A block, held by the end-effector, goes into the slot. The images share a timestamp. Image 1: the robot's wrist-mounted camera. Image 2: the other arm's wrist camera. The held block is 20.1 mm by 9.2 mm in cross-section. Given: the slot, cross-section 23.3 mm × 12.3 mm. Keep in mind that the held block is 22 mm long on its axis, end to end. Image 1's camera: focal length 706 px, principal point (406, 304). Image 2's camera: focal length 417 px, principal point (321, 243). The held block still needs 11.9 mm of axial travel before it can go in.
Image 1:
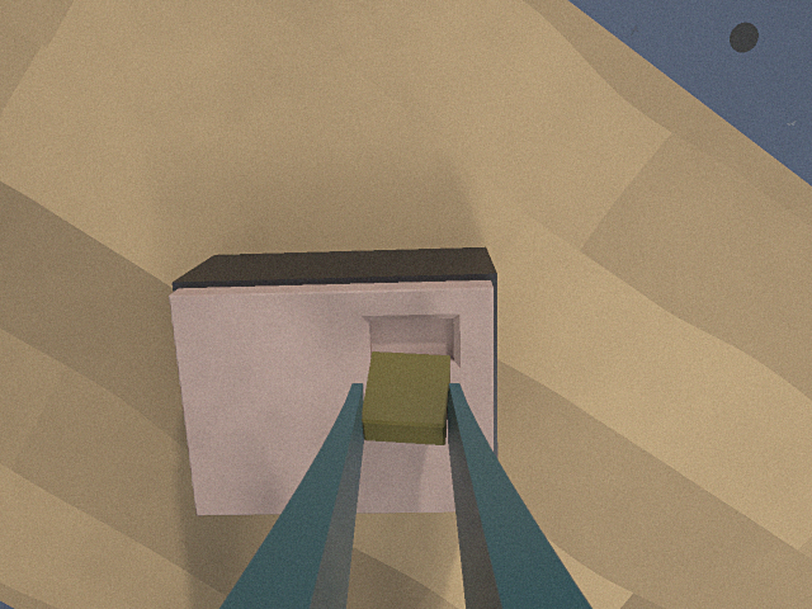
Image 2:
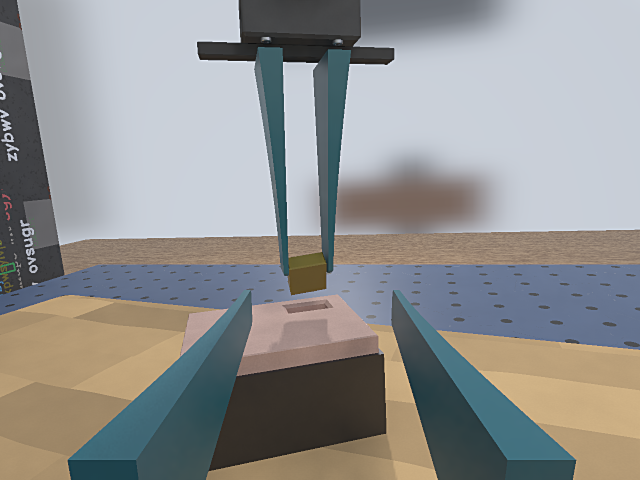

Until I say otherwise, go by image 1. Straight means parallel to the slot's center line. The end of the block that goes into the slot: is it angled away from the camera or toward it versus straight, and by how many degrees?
Toward the camera, 33°
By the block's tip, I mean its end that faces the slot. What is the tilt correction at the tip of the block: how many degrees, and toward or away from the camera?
33° away from the camera
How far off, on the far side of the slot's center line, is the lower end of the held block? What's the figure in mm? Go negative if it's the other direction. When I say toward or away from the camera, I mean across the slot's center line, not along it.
1.5
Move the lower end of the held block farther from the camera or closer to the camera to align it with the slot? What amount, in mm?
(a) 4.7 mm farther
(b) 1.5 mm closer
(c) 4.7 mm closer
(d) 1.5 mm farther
b
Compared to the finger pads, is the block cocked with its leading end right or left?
Right
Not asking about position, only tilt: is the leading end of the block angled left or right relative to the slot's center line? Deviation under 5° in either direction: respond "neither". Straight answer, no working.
neither
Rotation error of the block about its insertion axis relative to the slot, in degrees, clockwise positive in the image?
+2
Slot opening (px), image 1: (411, 342)
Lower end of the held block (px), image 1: (412, 362)
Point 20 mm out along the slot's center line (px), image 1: (409, 367)
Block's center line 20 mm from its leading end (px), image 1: (404, 428)
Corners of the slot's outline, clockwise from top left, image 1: (368, 322), (453, 320), (454, 362), (370, 364)
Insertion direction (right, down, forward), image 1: [0.03, -0.26, 0.97]
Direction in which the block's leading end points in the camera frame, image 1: [0.10, -0.74, 0.67]
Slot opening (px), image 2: (307, 306)
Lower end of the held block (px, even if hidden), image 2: (307, 286)
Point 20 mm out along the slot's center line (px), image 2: (305, 272)
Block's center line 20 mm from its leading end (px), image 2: (306, 262)
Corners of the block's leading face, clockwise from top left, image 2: (289, 284), (321, 278), (325, 289), (292, 295)
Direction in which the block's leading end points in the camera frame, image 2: [0.01, 0.73, 0.69]
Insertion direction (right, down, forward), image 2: [0.06, 0.98, 0.18]
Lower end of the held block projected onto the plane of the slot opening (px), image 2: (308, 307)
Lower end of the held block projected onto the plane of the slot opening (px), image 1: (413, 348)
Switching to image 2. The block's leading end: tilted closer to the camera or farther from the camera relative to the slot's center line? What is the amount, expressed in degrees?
Farther, 33°
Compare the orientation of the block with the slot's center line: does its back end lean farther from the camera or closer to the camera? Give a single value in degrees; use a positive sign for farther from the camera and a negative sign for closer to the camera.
-33
